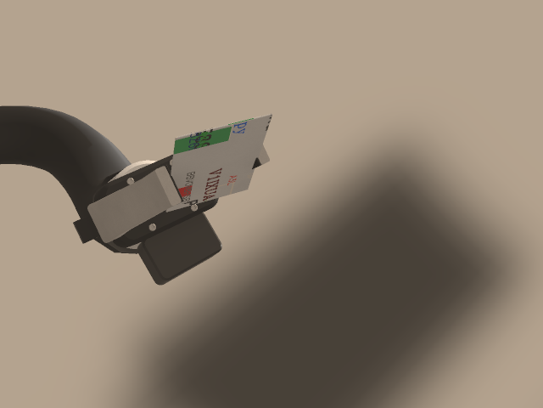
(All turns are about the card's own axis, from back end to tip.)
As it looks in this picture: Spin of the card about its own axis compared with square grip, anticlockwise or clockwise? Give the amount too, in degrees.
clockwise, 10.7 deg
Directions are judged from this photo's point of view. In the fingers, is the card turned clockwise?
yes
